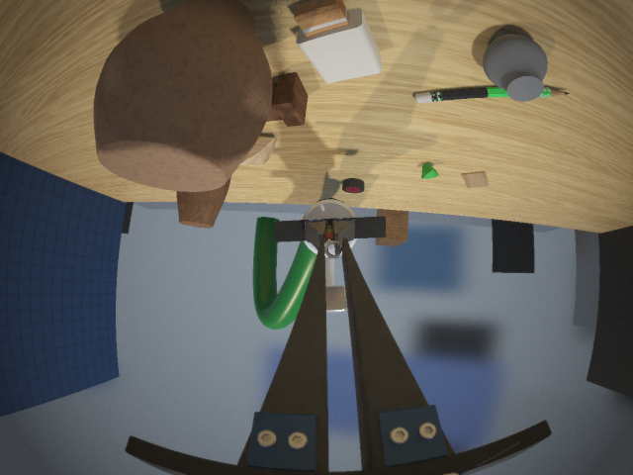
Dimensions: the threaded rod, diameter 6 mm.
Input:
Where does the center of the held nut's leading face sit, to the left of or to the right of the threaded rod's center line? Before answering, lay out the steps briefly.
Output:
Leading end at [333, 248], threaded rod at [329, 245]
Gap along the axis ≈ 3.9 mm
Pushed straight on, it lands at [333, 247]
Its miss has a component of 4.4 px to the right
Scale that way ≈ 1.62 px/mm
Offset = 4.4 / 1.62 = 2.7 mm
Answer: right

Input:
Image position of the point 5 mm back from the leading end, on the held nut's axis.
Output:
[333, 250]

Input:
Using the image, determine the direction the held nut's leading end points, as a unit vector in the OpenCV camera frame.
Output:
[0.13, -0.14, 0.98]

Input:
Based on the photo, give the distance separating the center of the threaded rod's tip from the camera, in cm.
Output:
16.2 cm

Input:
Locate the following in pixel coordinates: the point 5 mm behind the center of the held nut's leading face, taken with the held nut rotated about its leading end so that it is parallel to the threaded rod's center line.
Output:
[333, 250]
